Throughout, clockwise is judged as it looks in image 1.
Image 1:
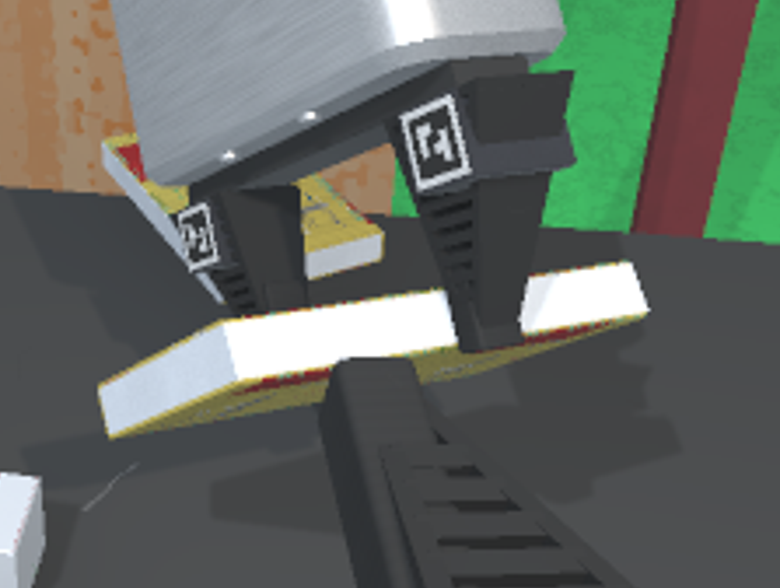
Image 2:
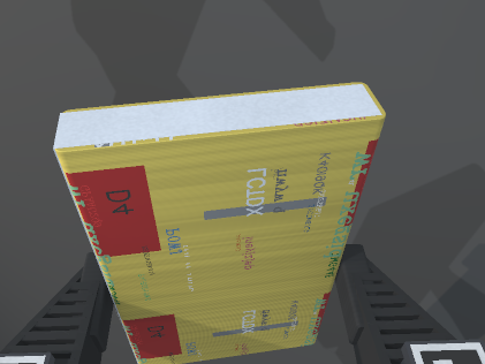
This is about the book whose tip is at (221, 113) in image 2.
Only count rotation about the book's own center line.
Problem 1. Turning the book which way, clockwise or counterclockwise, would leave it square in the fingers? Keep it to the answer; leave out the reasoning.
clockwise
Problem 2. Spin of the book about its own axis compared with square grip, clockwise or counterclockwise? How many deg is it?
counterclockwise, 6.7 degrees
